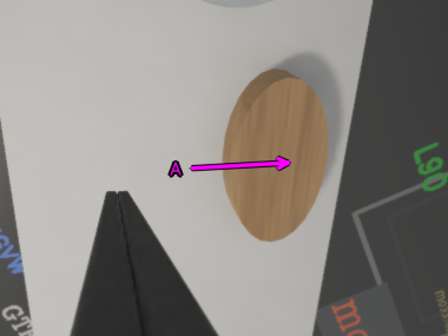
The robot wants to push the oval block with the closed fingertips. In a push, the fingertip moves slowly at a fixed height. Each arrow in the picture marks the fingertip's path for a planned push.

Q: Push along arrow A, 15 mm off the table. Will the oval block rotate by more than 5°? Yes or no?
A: No
